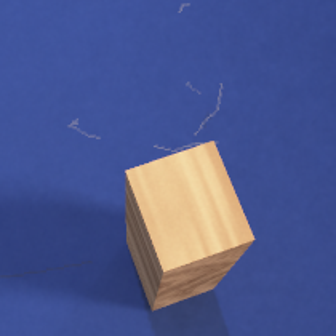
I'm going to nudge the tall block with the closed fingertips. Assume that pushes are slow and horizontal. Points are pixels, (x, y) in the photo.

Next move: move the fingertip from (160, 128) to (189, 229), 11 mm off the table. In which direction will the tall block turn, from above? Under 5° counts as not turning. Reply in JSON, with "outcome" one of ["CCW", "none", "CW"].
{"outcome": "CW"}
